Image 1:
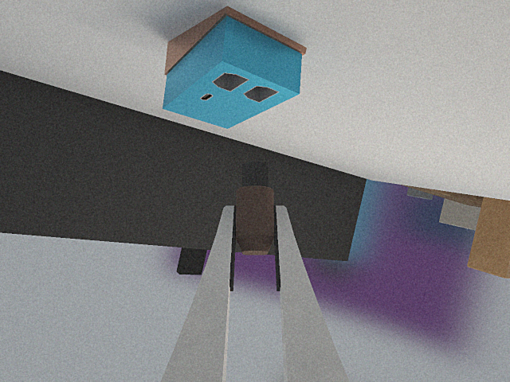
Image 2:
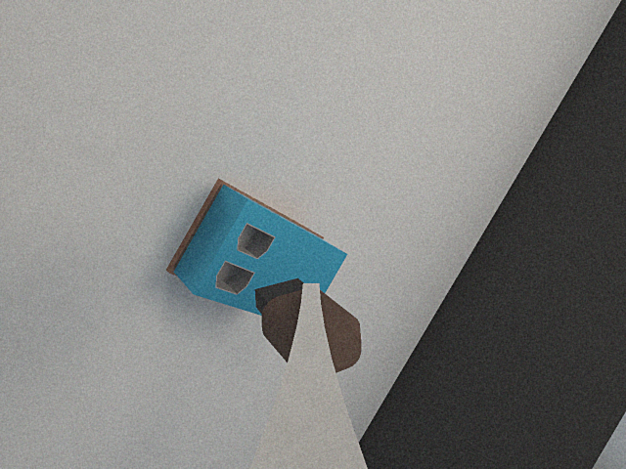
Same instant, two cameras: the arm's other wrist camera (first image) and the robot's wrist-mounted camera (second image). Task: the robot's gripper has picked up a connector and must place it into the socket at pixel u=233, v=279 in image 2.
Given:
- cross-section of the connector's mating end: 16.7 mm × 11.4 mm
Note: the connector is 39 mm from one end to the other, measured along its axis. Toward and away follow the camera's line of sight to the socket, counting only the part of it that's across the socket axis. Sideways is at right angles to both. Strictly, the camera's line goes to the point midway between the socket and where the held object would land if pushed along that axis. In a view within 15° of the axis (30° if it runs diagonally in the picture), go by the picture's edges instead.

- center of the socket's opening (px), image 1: (228, 81)
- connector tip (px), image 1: (255, 168)
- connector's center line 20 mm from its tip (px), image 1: (255, 209)
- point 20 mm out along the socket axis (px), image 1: (225, 119)
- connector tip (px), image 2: (277, 297)
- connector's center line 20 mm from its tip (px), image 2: (305, 324)
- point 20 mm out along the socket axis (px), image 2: (255, 299)
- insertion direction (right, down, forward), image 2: [-0.60, -0.36, 0.72]
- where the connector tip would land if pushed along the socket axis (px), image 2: (220, 248)
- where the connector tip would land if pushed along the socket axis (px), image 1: (262, 78)
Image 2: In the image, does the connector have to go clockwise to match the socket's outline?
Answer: Yes.
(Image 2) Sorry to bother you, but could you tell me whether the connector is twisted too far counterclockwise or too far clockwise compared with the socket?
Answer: Counterclockwise
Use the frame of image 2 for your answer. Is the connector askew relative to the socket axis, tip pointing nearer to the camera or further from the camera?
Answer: further
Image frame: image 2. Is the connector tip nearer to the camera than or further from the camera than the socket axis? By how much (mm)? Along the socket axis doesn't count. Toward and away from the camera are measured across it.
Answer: nearer, 17 mm
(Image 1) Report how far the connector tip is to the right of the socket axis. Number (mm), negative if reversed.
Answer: 16
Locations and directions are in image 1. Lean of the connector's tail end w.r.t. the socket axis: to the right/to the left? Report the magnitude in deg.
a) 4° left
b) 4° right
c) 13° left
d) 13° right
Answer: b
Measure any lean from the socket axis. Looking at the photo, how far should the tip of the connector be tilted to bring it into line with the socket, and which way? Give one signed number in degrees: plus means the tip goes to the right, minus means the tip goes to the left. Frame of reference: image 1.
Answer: 4°
